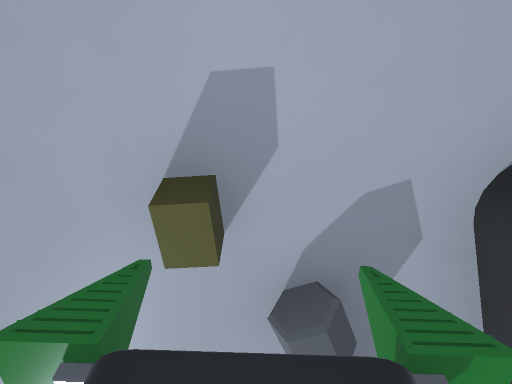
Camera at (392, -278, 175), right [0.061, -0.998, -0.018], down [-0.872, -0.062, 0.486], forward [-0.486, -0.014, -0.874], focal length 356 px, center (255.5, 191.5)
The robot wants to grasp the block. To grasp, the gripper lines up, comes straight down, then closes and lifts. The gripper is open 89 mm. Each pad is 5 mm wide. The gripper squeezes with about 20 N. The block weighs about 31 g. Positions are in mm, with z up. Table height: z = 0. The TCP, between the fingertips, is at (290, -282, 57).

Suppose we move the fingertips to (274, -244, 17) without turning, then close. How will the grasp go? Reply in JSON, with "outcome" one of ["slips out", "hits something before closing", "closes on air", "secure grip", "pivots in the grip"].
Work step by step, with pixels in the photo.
Open fingertips: (103, 234) and (266, 239)
Their height above the table: 17 mm
Way in: clear.
The fingers overlap it by 12 mm from their tips.
Width at the pads: 29 mm
Once gripped, the pads press on it head-on.
Weight: about 31 g
Center of mass: (190, 221), 9 mm horizontally from the middle of where it's gripped
The pads can hold that.
Answer: {"outcome": "secure grip"}
